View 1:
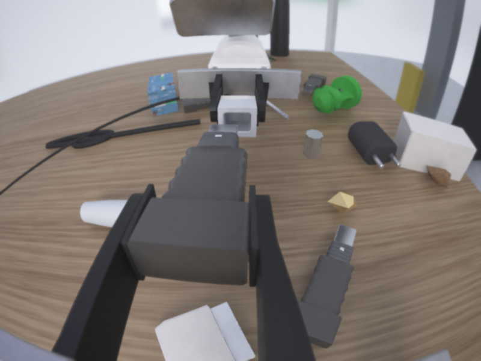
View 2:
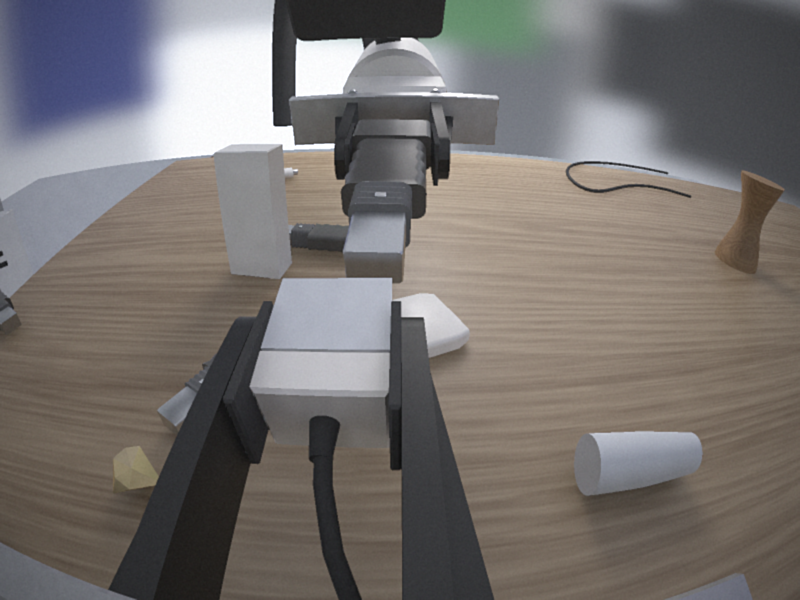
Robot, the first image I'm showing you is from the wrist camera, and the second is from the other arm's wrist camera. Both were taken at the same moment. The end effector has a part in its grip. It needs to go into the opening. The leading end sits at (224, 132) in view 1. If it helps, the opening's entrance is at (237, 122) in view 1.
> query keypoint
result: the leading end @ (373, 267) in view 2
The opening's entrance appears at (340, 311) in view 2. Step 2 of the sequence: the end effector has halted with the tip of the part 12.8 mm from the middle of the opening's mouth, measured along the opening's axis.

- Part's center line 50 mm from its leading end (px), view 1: (205, 198)
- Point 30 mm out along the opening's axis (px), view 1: (235, 150)
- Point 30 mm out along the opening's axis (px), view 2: (354, 224)
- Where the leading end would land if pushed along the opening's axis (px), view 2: (370, 310)
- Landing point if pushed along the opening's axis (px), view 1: (226, 122)

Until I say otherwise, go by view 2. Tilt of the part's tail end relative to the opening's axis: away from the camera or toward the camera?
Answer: Toward

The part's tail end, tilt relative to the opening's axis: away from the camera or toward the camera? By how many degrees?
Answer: Toward, 2°

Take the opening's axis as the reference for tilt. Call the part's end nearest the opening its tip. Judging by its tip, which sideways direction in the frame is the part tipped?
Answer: Left

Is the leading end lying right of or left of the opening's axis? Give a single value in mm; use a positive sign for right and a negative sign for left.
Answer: 5.4

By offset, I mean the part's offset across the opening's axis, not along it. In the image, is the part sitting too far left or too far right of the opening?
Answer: Right

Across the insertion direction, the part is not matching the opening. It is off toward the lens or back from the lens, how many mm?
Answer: Toward the lens, 0.9 mm.

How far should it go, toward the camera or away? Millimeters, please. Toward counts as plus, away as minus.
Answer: -0.9 mm
